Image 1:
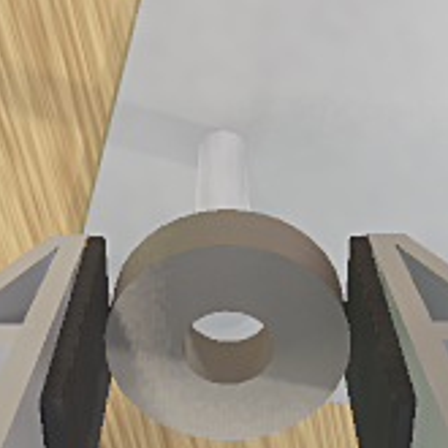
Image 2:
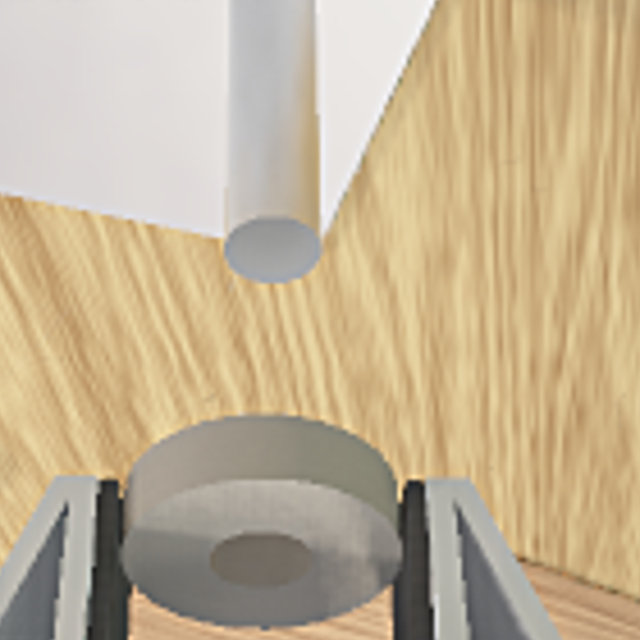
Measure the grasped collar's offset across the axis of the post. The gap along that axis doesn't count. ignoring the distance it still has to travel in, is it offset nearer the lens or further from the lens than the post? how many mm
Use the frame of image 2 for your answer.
further from the lens, 13.1 mm
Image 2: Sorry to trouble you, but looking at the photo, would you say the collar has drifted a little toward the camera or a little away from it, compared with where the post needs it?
away
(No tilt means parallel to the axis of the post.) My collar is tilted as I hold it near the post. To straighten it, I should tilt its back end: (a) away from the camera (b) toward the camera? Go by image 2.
a
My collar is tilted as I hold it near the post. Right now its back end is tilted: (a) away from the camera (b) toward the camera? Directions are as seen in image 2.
b
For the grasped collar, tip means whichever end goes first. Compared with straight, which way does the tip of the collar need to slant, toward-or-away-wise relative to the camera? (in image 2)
Toward the camera
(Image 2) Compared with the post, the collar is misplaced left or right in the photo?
Left
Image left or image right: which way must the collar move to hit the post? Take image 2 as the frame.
Image right
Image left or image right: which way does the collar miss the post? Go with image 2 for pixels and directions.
Image left
